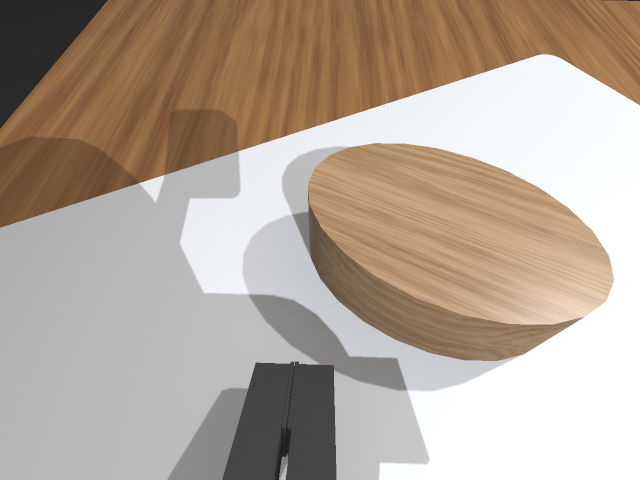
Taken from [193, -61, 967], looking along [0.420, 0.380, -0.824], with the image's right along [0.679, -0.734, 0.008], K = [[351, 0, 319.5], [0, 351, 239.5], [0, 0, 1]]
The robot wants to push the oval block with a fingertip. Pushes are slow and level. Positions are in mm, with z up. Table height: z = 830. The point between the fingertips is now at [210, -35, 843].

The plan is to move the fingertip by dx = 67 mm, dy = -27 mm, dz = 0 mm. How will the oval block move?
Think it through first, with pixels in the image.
The push goes from [295, 374] to [464, 291].
In the image, it goes mostly right.
The center of mass is at [433, 246]. Projected to the push's height, it's at [429, 255].
The push's line passes below the center of mass.
Pushing right, below the center of mass, turns it counterclockwise.
Answer: It slides, and turns counterclockwise by about 35° (seen from above).

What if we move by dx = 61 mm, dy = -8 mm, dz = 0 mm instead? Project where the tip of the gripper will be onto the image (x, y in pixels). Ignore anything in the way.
[416, 274]

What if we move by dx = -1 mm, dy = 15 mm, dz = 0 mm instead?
[264, 345]
